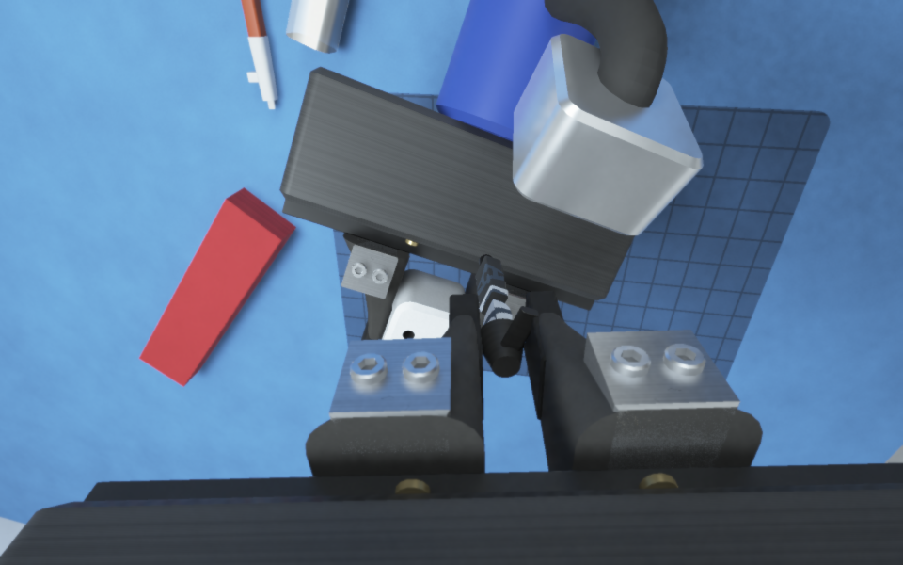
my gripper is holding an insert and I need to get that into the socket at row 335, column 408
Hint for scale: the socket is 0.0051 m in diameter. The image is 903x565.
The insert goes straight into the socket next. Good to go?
Not yet. Move the insert 28 mm left and 45 mm away from the camera. Then push it straight in.
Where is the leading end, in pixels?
x=486, y=260
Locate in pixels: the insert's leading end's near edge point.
x=486, y=254
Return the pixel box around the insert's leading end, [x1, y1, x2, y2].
[479, 254, 493, 266]
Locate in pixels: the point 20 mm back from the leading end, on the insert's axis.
x=492, y=295
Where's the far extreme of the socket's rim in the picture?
x=408, y=340
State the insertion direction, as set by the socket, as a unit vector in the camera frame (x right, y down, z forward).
[-0.03, -0.54, 0.84]
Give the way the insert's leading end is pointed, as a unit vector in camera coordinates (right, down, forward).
[-0.03, -0.54, 0.84]
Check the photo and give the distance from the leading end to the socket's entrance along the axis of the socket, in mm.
20
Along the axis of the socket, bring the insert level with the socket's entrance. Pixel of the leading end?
x=480, y=231
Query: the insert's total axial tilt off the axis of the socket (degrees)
0
